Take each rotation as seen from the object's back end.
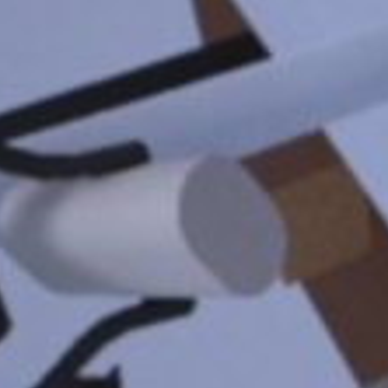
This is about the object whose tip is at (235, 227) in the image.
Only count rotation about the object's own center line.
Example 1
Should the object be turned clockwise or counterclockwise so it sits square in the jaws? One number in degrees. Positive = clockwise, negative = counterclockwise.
-24
